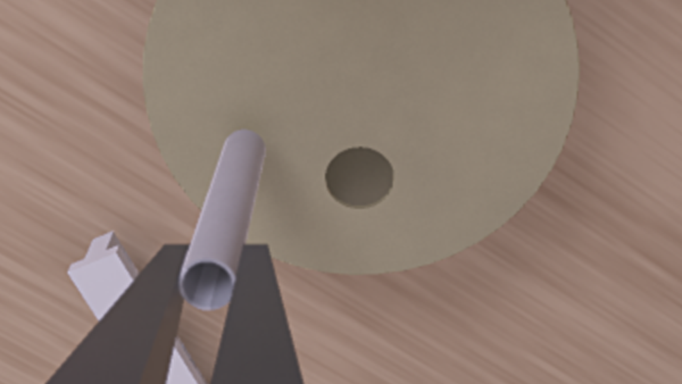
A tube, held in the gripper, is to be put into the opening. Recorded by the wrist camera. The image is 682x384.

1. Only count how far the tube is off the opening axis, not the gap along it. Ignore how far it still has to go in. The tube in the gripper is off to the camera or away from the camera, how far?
To the camera, 9.1 mm.
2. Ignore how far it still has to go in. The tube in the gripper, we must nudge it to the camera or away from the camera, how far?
Away from the camera, 9.1 mm.
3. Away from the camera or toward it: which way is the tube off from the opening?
toward
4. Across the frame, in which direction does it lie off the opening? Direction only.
left
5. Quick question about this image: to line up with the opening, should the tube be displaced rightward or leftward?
It should be displaced rightward.
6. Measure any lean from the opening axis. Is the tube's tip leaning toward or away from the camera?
It's leaning away from the camera.
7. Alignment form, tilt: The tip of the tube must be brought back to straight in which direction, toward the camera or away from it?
The tip must be brought back 6° toward the camera.
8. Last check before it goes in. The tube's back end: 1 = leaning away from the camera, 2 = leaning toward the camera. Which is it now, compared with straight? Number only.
2
